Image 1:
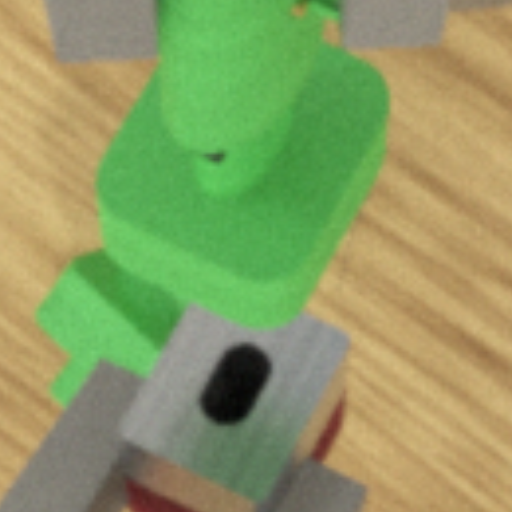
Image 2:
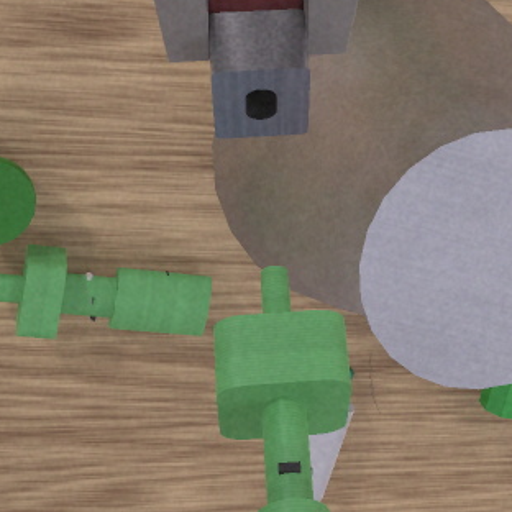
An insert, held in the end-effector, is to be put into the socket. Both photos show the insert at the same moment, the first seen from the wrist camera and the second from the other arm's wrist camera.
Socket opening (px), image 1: x=235, y=384
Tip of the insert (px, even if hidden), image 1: x=244, y=241
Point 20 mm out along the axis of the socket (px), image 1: x=234, y=301
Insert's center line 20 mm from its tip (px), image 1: x=244, y=138
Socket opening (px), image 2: x=261, y=104
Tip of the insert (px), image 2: x=274, y=276
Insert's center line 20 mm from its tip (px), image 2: x=283, y=411
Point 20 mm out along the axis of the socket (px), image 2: x=269, y=217
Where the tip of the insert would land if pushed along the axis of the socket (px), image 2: x=262, y=111
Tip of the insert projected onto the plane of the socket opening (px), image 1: x=245, y=365
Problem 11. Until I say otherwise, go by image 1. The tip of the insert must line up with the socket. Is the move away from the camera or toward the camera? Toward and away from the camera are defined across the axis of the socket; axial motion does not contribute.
Toward
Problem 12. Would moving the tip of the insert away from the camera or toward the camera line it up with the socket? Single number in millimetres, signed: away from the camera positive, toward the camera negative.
-1.9
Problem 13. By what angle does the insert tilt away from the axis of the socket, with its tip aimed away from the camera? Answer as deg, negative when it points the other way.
0
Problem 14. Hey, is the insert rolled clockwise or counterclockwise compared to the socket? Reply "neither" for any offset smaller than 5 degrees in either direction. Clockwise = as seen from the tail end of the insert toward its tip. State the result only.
neither
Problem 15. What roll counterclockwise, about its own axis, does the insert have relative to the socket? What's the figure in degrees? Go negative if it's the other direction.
0
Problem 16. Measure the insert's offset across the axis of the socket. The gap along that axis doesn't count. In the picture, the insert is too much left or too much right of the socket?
Too much right
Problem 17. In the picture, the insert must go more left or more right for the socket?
More left
